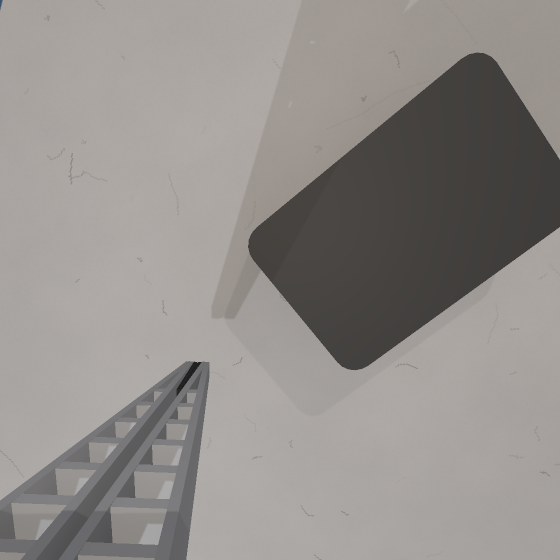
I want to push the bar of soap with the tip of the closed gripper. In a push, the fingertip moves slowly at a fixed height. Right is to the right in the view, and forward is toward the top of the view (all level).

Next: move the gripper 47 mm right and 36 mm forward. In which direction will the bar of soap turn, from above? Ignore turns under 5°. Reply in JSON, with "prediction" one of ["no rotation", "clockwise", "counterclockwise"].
{"prediction": "no rotation"}
